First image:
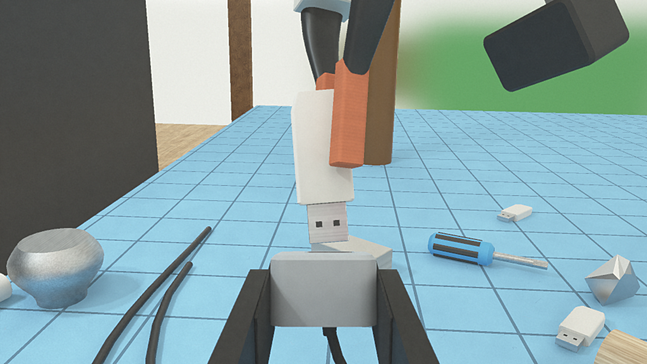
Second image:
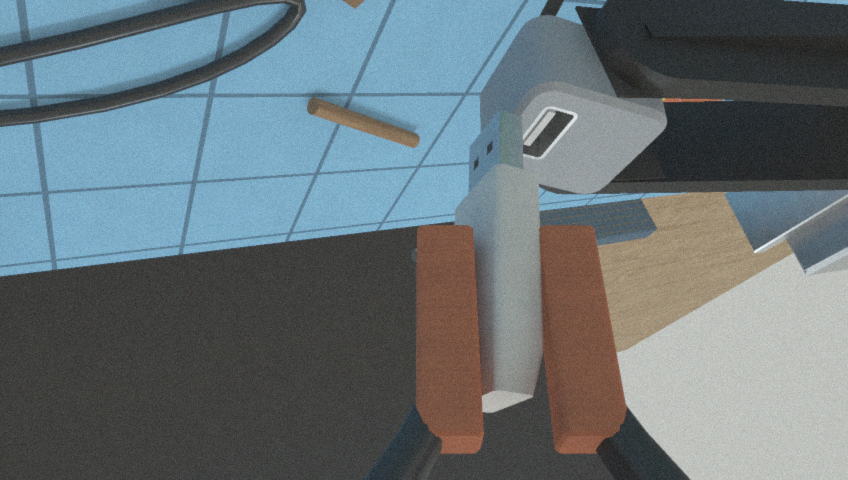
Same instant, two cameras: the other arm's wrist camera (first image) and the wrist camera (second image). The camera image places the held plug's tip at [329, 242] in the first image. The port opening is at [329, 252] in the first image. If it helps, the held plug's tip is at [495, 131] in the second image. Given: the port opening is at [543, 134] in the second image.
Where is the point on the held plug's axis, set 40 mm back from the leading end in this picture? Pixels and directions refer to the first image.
[319, 114]

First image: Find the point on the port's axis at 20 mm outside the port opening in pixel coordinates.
[329, 182]

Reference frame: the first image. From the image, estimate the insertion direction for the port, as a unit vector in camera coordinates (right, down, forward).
[0.00, 0.99, -0.10]

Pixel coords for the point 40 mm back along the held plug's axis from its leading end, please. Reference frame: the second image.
[493, 355]

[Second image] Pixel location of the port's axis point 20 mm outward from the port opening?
[552, 228]

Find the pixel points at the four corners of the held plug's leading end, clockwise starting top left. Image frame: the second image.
[499, 108], [523, 115], [491, 152], [468, 146]

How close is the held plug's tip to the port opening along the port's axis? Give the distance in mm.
2.5 mm

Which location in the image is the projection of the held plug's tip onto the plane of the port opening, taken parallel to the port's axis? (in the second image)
[494, 120]

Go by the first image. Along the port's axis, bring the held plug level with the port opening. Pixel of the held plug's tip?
[329, 250]

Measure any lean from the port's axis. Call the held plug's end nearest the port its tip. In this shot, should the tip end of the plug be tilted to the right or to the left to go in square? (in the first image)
It should be tilted to the left.

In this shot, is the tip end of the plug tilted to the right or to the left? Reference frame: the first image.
It's tilted to the right.

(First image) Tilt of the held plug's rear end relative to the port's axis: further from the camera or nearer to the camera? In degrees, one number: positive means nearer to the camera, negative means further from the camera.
0

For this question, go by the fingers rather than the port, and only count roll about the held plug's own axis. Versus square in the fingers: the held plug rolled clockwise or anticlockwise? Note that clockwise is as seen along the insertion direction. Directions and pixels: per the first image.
clockwise

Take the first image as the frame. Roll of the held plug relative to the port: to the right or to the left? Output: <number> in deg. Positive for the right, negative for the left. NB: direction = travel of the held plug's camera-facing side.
-1

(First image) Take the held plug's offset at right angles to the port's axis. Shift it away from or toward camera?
Toward

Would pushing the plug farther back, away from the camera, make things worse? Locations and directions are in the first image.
Yes

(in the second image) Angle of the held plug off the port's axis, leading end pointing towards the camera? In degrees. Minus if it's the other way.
+4

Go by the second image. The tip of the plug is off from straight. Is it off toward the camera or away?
toward
